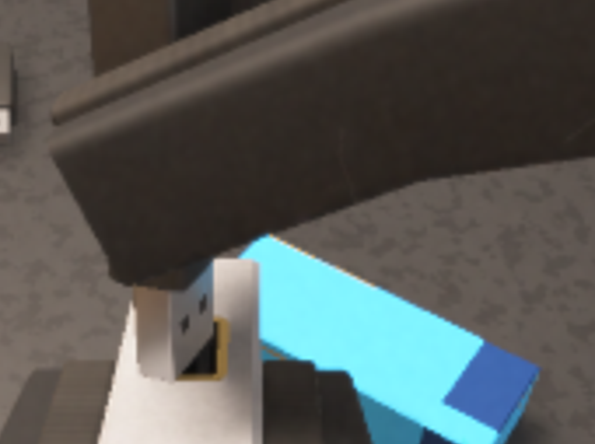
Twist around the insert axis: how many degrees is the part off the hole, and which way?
20°, clockwise
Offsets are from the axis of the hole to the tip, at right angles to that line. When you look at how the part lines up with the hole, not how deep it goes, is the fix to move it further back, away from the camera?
Yes
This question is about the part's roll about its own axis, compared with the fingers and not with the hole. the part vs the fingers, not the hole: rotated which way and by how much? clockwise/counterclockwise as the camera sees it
clockwise, 20°
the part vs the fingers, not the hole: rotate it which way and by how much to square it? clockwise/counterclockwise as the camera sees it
counterclockwise, 20°
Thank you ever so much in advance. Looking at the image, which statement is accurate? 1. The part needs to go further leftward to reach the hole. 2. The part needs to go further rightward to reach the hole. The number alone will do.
2
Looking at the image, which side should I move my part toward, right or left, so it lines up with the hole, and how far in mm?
Right, 2.3 mm
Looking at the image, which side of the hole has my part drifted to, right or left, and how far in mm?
Left, 2.3 mm
